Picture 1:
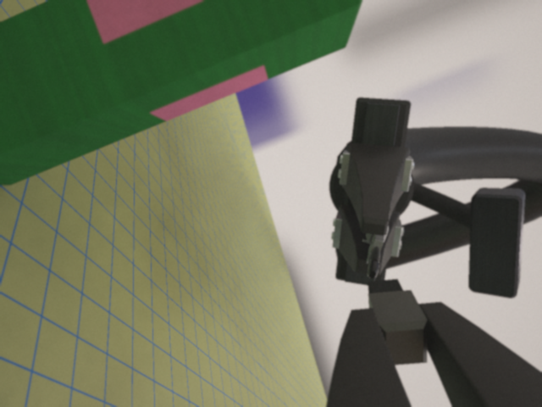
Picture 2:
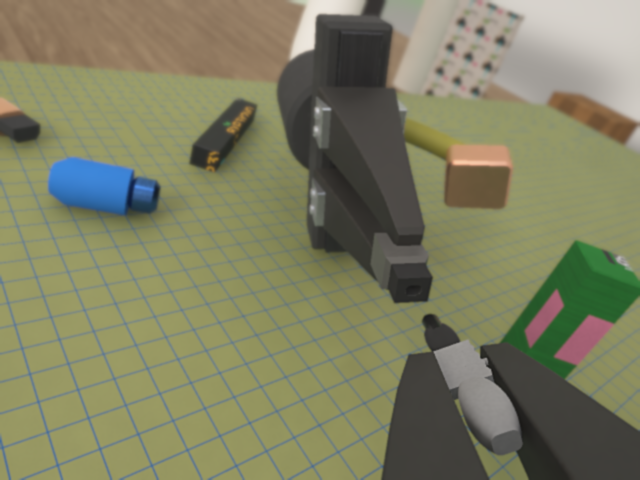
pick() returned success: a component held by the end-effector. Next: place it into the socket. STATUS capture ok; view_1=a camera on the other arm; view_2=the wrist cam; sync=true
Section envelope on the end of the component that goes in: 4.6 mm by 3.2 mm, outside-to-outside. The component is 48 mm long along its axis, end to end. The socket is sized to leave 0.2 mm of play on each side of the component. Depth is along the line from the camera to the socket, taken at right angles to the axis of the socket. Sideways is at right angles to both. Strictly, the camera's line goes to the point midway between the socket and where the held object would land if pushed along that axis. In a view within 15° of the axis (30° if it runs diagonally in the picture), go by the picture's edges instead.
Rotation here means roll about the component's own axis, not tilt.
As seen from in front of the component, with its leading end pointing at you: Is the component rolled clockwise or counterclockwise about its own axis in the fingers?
Clockwise
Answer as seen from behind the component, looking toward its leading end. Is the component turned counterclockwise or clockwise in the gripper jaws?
Counterclockwise
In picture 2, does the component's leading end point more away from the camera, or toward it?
Away
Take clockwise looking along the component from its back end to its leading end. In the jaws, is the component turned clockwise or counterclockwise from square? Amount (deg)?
Counterclockwise, 11 degrees
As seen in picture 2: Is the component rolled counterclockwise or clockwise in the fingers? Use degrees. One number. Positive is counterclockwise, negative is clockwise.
11
